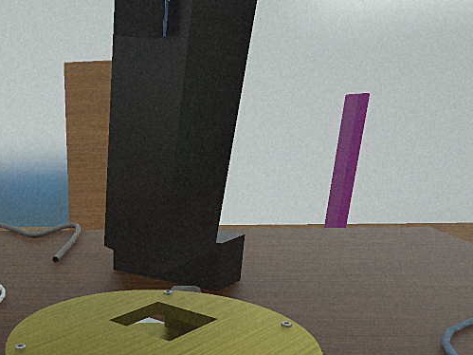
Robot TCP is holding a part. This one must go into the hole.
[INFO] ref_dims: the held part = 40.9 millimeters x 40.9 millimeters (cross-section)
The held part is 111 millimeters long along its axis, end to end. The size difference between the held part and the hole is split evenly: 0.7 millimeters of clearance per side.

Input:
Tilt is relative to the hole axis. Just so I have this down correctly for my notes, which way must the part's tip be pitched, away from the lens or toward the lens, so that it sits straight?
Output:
Toward
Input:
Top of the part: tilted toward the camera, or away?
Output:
Toward
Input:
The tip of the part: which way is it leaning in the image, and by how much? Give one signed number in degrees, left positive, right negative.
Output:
3.8°
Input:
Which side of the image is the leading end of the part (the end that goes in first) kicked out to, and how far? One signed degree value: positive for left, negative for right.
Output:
3.8°
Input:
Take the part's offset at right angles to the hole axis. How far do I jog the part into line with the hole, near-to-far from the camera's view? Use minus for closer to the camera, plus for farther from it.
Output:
-3 mm
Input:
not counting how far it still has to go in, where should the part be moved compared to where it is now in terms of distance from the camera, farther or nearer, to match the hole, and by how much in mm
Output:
nearer, 3 mm
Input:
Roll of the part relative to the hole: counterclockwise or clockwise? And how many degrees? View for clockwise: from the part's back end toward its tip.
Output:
clockwise, 2.0°
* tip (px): (158, 248)
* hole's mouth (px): (163, 319)
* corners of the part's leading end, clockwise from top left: (104, 245), (156, 227), (214, 250), (162, 272)
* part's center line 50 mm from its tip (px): (169, 149)
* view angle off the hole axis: 68.7°
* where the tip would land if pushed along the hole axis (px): (156, 317)
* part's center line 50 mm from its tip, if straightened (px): (162, 146)
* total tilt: 10.5°
